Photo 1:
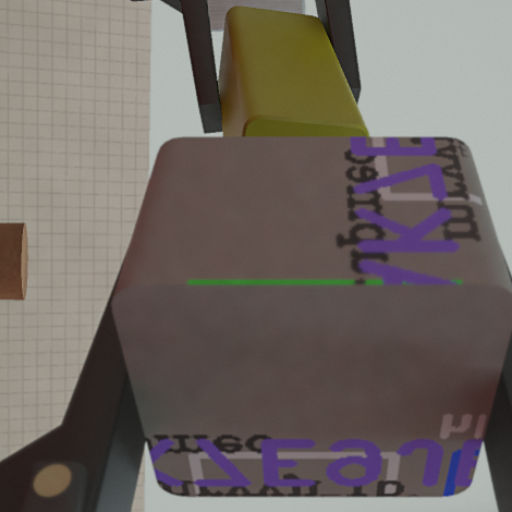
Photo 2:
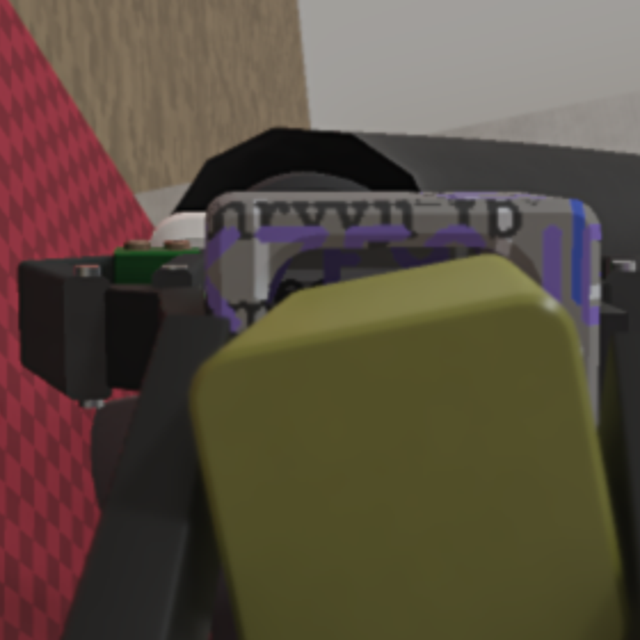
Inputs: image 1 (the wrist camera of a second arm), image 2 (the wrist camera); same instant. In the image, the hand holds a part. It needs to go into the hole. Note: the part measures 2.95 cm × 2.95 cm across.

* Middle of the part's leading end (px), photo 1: (299, 176)
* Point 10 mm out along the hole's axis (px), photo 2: (410, 391)
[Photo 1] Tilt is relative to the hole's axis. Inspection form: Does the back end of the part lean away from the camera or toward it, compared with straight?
The back end leans 2° away from the camera.
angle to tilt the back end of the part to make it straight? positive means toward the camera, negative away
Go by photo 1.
+2°
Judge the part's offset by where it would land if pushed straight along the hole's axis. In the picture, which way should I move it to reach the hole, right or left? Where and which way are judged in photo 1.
right
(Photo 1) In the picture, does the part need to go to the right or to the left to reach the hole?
It needs to go to the right.
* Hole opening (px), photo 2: (400, 380)
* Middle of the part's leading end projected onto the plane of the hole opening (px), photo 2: (383, 357)
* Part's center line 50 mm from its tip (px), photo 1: (275, 82)
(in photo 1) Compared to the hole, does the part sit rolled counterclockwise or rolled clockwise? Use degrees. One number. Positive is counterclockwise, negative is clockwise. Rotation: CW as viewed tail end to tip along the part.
11
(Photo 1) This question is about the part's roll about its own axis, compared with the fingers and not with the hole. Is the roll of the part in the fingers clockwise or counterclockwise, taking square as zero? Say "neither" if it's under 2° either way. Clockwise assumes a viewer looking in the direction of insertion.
Counterclockwise
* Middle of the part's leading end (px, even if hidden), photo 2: (416, 393)
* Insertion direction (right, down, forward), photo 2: [-0.13, -0.13, 0.98]
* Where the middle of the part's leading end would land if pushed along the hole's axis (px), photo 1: (297, 263)
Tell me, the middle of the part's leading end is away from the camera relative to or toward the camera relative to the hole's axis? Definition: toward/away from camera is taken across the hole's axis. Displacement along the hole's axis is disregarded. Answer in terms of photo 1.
Away
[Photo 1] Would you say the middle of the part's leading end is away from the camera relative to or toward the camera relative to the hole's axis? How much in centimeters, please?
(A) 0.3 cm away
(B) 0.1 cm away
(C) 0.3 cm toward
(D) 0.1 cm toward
A
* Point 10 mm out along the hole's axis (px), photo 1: (308, 220)
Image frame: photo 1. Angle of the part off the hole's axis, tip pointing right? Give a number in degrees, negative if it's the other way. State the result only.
9
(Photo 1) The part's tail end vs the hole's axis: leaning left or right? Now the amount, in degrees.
Left, 9°
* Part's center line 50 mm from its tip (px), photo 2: (412, 471)
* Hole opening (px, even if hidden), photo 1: (308, 251)
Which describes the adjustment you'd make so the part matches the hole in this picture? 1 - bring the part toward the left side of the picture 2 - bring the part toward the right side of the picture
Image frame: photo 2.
2
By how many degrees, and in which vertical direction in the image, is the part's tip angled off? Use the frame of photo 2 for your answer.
2° down
